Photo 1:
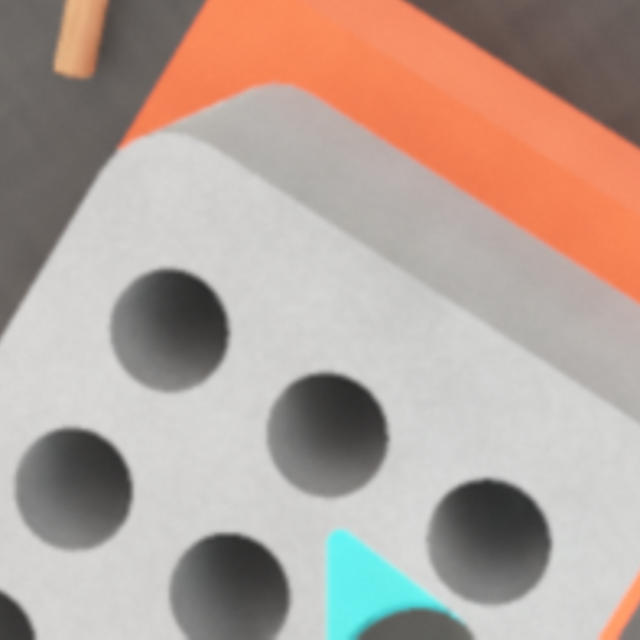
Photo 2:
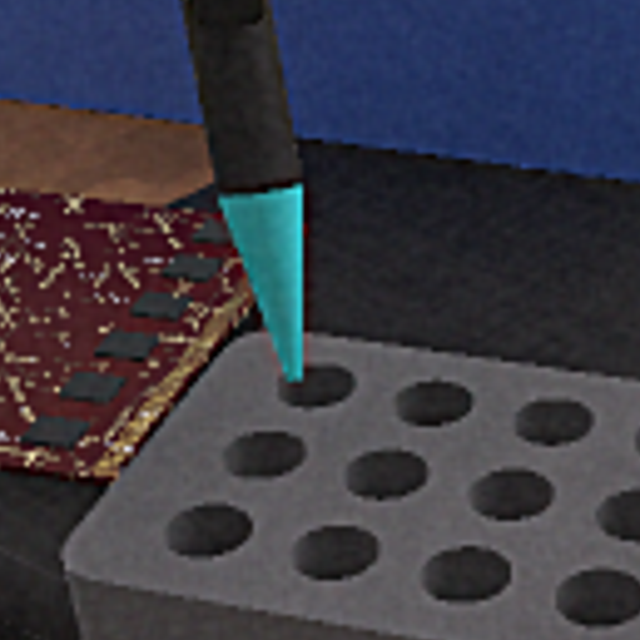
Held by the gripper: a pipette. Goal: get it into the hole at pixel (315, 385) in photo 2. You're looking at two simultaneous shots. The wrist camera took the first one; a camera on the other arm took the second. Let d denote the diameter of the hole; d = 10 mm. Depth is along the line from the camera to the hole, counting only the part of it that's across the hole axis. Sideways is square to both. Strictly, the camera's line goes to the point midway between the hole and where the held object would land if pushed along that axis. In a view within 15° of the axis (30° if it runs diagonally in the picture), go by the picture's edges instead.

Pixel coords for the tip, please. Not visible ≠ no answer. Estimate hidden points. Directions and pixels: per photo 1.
[339, 542]
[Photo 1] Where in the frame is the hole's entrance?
[488, 542]
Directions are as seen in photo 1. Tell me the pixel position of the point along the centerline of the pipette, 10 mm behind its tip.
[366, 600]
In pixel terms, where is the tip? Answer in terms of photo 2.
[295, 379]
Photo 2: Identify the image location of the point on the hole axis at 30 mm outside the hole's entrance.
[285, 159]
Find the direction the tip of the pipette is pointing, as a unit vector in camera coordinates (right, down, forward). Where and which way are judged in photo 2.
[0.14, 0.95, 0.27]
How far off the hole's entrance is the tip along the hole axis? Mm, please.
7.6 mm
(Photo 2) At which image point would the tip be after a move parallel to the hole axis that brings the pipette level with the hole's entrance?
[303, 434]
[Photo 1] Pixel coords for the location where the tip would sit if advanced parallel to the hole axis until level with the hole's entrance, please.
[363, 499]
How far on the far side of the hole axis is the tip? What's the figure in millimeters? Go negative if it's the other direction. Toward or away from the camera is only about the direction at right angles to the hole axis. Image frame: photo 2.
-10.2
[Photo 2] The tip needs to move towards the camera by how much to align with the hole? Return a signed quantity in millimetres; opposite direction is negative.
-10.2
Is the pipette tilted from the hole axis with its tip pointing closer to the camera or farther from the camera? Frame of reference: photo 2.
Closer
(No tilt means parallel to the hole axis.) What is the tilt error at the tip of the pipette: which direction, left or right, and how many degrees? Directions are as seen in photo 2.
Right, 3°
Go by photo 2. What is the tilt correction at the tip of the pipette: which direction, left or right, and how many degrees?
Left, 3°
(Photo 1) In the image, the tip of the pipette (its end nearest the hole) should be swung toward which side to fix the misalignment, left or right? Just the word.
right
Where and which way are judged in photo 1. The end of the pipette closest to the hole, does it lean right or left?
It leans left.
